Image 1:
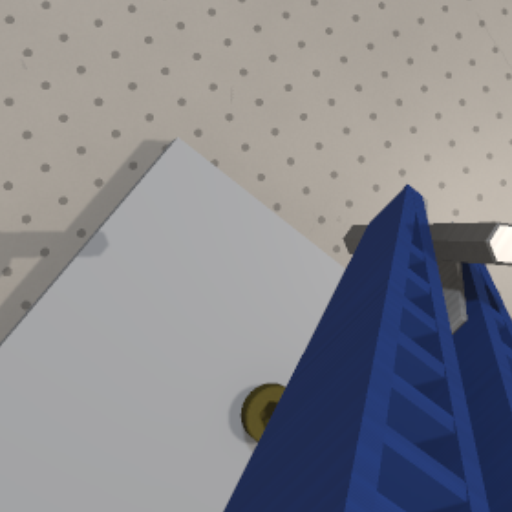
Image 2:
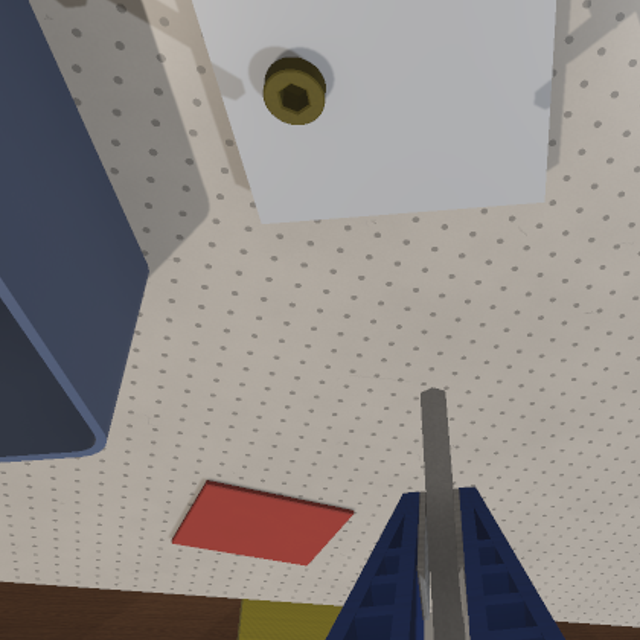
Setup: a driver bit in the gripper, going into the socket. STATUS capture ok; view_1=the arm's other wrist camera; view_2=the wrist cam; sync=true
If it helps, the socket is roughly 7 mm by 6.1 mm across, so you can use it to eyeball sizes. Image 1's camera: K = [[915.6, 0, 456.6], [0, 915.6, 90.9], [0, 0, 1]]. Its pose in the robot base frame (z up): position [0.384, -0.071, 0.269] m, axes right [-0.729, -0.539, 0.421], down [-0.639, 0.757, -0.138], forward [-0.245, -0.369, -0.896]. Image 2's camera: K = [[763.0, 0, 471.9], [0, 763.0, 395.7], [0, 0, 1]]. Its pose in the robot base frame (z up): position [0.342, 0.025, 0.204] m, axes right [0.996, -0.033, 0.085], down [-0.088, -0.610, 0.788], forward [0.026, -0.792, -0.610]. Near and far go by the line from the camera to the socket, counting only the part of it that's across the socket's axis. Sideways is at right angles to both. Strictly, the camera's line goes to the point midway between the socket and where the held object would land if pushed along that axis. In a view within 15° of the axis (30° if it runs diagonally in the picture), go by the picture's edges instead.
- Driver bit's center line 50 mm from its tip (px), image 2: (448, 622)
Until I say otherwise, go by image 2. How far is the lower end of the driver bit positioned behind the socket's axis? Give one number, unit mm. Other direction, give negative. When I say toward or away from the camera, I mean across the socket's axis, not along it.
29.4
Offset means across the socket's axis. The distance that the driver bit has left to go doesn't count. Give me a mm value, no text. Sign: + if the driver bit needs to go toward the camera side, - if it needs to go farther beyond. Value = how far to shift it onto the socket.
29.4
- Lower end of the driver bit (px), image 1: (357, 240)
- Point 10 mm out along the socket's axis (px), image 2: (291, 124)
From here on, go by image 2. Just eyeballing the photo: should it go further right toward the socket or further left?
It should go further left.
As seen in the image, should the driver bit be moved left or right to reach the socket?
Left
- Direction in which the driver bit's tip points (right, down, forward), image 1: [-0.42, 0.14, 0.90]
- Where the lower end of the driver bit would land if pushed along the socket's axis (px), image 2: (420, 209)
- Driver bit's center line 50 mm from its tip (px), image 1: (475, 243)
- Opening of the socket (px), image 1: (274, 416)
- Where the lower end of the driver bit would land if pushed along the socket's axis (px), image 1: (276, 238)
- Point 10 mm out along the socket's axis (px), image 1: (285, 424)
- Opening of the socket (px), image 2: (294, 99)
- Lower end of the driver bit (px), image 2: (433, 395)
